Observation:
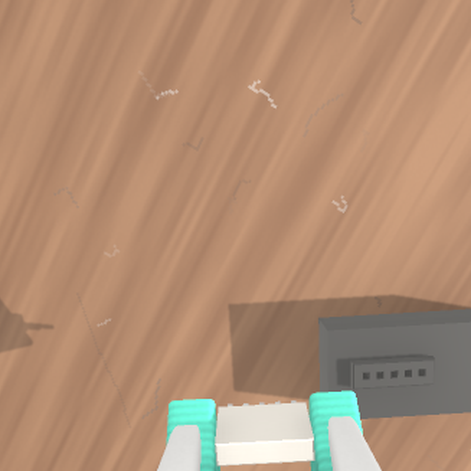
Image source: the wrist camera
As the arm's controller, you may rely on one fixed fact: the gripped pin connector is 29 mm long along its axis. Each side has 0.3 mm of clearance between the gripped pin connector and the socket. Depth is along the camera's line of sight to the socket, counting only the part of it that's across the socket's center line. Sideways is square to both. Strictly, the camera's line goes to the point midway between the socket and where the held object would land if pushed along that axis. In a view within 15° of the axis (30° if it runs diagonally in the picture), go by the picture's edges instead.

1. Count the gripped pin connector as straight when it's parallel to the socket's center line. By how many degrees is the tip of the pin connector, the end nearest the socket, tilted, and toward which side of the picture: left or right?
3° to the right
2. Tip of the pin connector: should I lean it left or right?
Left.
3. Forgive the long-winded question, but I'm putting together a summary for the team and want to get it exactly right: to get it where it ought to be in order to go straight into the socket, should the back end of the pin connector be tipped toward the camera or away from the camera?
Toward
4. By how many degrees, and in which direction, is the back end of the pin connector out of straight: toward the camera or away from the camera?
2°, away from the camera
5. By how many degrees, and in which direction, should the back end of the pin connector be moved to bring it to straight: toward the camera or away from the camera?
2°, toward the camera
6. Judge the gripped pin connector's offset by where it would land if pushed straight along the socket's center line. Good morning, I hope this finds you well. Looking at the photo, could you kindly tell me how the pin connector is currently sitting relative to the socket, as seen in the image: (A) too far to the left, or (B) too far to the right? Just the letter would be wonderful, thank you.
A
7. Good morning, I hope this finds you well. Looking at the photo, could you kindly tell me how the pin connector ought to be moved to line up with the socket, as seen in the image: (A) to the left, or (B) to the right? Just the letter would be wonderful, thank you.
B
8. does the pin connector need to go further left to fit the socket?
no
